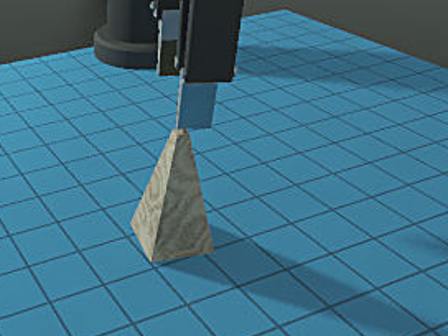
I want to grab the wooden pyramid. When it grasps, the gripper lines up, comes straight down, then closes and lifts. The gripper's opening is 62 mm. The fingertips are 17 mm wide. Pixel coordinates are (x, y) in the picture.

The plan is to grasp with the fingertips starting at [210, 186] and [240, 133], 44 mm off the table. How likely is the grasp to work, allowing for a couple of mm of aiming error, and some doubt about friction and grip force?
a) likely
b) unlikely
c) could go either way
b
